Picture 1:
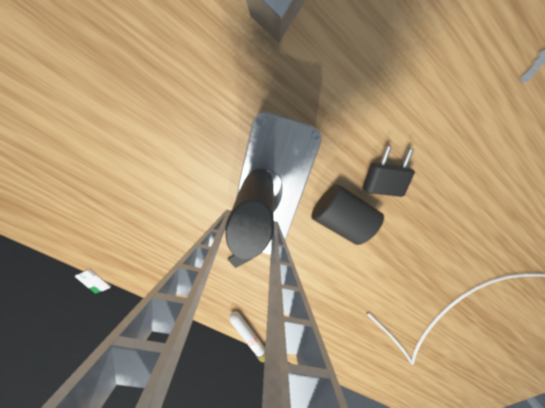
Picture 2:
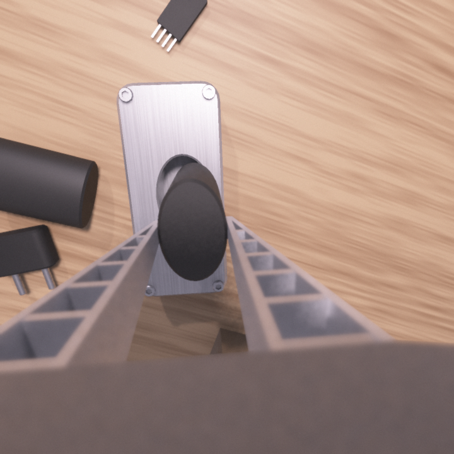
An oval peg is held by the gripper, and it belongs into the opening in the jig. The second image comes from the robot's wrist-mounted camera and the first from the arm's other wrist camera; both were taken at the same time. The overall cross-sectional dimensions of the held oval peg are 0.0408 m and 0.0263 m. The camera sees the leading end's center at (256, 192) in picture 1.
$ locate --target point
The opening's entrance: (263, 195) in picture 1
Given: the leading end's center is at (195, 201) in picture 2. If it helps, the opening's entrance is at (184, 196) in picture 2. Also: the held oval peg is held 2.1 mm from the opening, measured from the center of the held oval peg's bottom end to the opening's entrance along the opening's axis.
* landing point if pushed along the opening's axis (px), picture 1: (256, 191)
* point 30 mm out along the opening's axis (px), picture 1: (261, 214)
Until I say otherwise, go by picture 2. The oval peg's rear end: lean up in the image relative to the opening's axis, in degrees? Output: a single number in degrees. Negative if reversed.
0
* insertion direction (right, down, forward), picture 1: [0.01, -0.45, 0.89]
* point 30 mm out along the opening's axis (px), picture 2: (181, 210)
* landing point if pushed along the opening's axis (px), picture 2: (195, 200)
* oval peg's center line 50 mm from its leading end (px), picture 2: (193, 229)
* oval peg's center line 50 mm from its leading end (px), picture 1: (250, 227)
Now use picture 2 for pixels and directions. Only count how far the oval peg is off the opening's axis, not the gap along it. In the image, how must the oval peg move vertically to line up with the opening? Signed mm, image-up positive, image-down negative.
+2.0 mm
